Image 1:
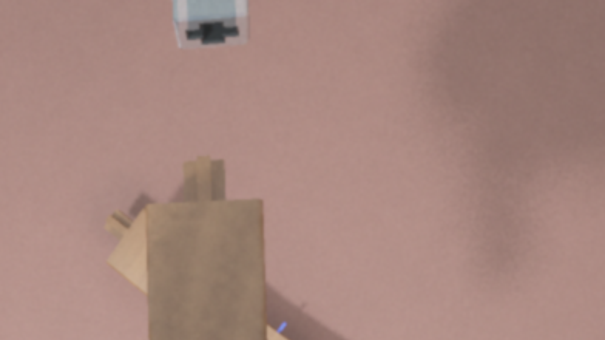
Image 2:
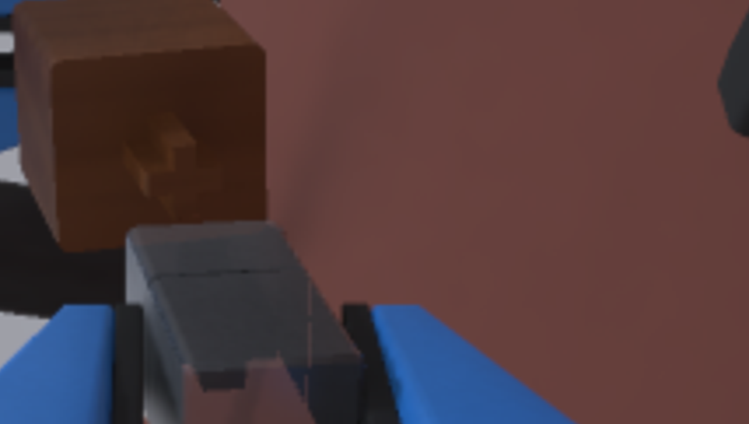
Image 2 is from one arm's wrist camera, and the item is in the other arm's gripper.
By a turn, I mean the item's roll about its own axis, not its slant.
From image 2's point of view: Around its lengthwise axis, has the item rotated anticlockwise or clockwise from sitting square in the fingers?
clockwise
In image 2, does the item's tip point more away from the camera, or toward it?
toward
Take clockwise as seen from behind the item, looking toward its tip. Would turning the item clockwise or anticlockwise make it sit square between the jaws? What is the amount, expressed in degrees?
4° clockwise
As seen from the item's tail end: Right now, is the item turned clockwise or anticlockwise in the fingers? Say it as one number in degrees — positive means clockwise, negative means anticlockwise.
-4
